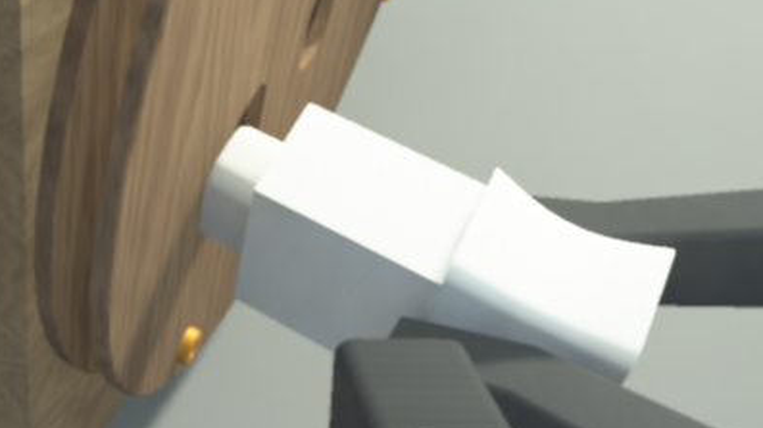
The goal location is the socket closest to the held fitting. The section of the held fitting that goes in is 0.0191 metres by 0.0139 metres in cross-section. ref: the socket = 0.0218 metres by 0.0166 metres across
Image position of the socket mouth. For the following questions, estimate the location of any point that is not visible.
x=242, y=145

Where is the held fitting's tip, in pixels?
x=221, y=178

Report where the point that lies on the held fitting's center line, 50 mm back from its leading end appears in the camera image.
x=527, y=335

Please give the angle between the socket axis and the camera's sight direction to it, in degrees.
79°

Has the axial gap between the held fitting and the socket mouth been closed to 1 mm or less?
Yes

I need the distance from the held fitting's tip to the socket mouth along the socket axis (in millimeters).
0.7 mm

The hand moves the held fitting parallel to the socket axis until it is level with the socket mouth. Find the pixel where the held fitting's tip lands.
x=217, y=177

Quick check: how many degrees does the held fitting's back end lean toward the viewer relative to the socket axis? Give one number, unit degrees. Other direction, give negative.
1

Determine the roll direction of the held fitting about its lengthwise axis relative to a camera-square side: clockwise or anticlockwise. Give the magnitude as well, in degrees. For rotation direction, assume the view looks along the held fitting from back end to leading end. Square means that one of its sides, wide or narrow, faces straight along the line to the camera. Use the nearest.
Clockwise, 33°

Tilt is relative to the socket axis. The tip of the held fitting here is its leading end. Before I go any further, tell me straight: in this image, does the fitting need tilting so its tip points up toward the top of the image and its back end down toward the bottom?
No

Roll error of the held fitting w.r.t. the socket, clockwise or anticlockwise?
Anticlockwise

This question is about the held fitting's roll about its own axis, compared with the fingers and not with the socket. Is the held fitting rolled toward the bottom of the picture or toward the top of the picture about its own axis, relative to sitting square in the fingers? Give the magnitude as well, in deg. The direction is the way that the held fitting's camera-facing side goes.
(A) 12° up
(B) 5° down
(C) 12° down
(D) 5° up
C

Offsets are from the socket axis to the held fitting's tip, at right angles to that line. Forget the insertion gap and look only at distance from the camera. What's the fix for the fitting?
Move it away from the camera.

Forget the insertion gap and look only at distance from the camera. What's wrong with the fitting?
Too close to the camera.
